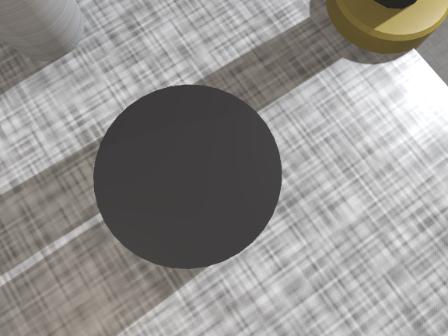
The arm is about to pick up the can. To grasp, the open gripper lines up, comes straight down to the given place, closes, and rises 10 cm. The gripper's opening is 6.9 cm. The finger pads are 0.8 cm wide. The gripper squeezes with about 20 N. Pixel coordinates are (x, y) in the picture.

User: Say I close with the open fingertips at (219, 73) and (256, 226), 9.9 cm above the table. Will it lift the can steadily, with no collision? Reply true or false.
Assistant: false
